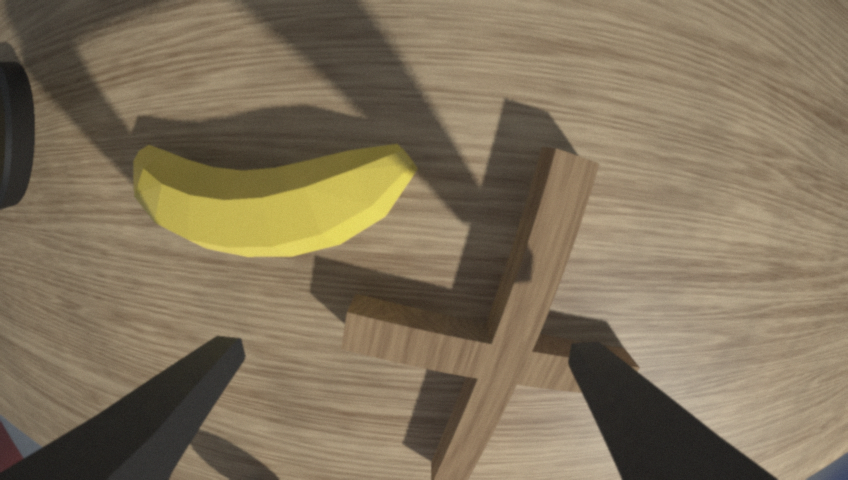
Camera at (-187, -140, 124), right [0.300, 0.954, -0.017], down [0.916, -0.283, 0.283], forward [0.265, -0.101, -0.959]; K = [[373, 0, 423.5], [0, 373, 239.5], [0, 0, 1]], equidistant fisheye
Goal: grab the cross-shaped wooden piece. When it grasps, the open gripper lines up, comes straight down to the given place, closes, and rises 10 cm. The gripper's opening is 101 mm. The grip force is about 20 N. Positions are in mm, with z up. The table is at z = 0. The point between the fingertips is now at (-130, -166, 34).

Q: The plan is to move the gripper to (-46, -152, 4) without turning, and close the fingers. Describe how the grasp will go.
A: It's held firmly, and lifts cleanly.

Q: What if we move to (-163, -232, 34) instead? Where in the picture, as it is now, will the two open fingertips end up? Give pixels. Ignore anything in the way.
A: (91, 297) and (324, 319)

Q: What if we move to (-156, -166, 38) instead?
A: (200, 277) and (561, 282)

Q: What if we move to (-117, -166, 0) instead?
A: (293, 328) and (546, 330)

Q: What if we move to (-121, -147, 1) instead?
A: (331, 311) and (590, 309)

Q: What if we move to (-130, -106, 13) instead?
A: (426, 273) and (690, 268)

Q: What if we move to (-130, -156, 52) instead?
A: (247, 375) and (626, 375)
